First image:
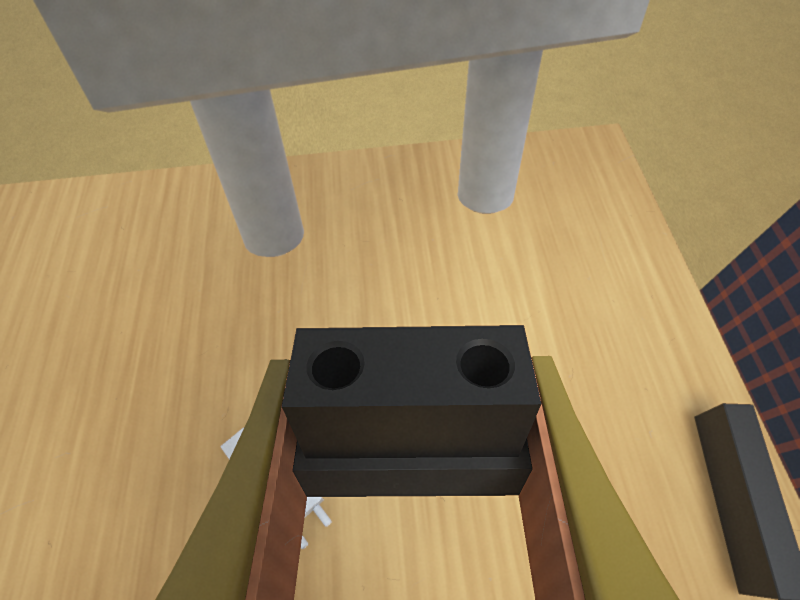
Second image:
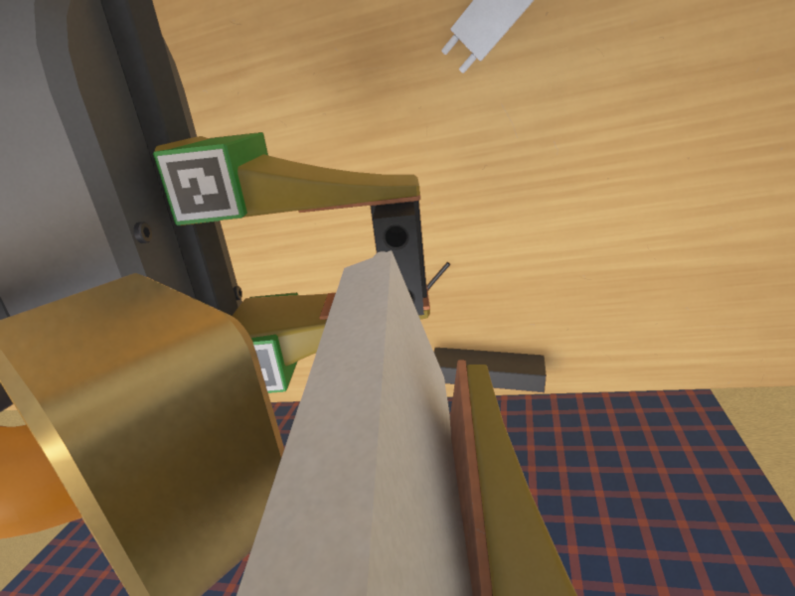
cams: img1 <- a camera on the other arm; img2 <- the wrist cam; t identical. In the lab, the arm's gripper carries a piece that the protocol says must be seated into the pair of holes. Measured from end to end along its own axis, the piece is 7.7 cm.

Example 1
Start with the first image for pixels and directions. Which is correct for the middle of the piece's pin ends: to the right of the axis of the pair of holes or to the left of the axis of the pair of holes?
Left

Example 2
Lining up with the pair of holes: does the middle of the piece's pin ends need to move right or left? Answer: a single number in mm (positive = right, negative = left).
1.8

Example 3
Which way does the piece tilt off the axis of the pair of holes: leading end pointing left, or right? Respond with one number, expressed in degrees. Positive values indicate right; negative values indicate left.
0

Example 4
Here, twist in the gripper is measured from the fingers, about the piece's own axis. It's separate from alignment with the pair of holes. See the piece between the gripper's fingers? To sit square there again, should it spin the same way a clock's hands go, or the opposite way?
It should spin the same way as a clock's hands, by 20°.

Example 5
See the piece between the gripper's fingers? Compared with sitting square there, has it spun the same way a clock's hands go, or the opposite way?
It has spun the opposite way to a clock's hands, by 20°.

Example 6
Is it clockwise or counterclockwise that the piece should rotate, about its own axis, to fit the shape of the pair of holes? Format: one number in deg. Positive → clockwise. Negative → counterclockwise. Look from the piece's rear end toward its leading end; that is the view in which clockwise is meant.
15

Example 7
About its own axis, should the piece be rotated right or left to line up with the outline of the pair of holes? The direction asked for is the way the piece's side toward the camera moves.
Left
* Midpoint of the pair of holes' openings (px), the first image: (410, 363)
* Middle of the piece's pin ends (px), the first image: (384, 221)
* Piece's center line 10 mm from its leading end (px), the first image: (375, 91)
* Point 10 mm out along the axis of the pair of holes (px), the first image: (409, 305)
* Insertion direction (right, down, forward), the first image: [0.03, 0.65, 0.76]
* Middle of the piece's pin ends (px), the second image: (397, 295)
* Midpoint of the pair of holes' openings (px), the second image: (399, 269)
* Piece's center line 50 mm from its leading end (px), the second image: (392, 485)
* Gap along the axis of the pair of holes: 20.2 mm
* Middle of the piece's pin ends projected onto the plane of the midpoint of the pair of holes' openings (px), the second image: (398, 262)
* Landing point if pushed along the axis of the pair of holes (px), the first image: (393, 364)
